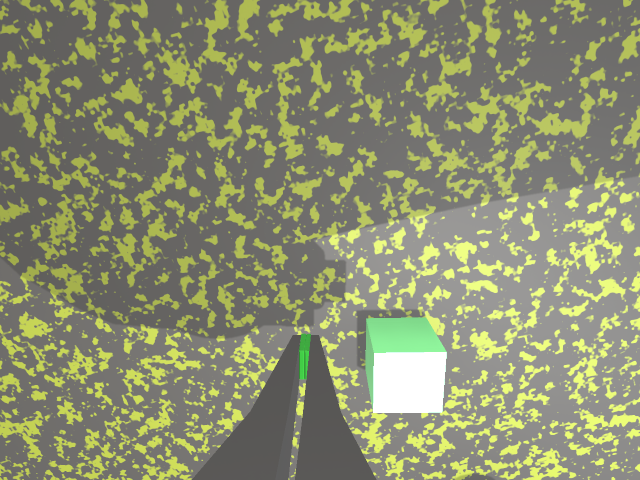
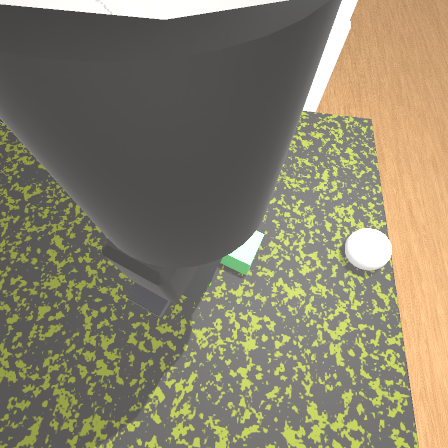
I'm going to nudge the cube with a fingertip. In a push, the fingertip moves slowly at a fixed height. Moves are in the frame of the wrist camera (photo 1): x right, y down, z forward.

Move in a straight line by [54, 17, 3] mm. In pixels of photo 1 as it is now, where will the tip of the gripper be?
[410, 377]

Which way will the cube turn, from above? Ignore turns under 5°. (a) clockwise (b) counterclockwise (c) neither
c
